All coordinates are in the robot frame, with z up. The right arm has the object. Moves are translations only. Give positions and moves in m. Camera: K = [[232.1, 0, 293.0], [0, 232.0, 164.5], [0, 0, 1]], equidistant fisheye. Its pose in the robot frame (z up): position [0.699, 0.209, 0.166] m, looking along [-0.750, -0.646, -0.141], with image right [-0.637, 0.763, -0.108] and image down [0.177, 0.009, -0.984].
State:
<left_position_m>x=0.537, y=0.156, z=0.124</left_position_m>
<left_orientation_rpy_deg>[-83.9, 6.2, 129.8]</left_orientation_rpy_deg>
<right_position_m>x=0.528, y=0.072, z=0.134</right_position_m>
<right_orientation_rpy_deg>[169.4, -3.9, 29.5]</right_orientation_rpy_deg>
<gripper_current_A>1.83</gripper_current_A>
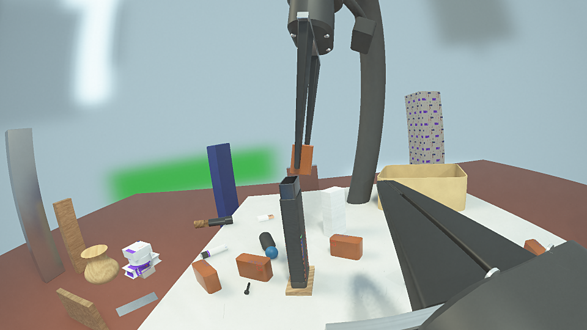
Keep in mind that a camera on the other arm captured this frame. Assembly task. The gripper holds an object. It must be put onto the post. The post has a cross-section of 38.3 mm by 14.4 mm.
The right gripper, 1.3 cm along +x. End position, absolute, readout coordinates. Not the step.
x=0.541, y=0.072, z=0.134
